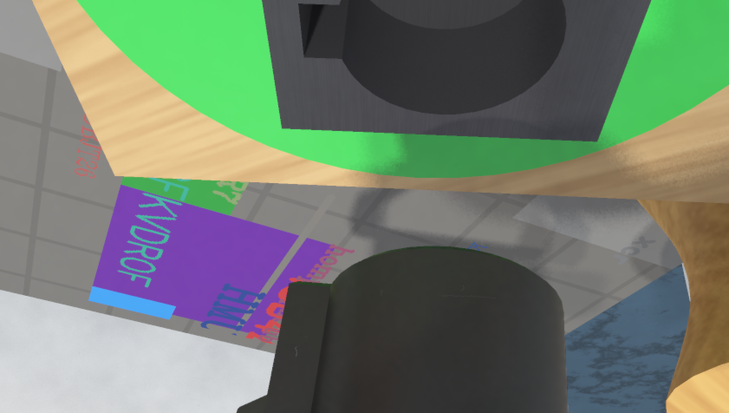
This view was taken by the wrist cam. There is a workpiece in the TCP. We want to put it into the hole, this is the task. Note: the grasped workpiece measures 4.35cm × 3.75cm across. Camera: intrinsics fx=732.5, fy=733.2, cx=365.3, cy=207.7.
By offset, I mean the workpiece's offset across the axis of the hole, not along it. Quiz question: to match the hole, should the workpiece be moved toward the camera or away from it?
Toward it
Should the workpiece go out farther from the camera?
No
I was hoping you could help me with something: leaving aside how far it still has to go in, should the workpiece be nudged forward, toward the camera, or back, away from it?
forward
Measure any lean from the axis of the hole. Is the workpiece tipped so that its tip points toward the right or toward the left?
Its tip points toward the right.
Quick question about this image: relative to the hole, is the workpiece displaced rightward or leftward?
It's displaced leftward.
